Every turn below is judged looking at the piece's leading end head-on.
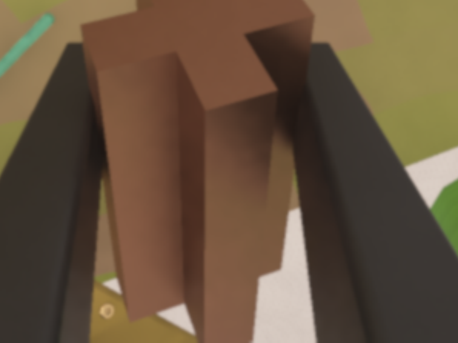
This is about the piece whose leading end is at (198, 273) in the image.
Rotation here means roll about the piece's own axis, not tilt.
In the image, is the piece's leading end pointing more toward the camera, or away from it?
Away
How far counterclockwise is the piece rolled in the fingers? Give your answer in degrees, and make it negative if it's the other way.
-19
